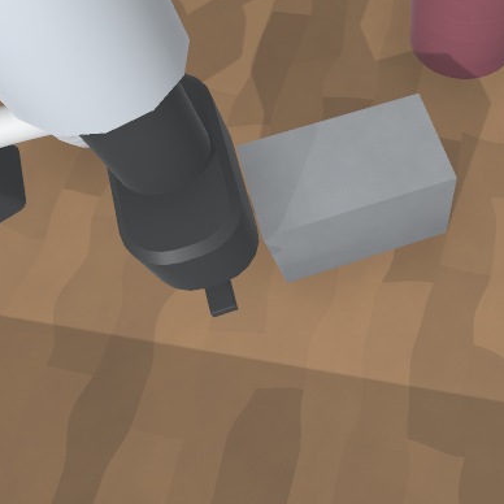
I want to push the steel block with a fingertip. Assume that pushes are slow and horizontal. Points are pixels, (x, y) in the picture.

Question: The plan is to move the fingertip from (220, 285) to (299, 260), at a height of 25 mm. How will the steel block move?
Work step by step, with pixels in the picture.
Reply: In the picture, it goes mostly right.
The center of mass is at (349, 192). Projected to the push's height, it's at (351, 200).
The push's line passes below the center of mass.
Pushing right, below the center of mass, turns it counterclockwise.
Answer: It slides, and turns counterclockwise by about 5° (seen from above).
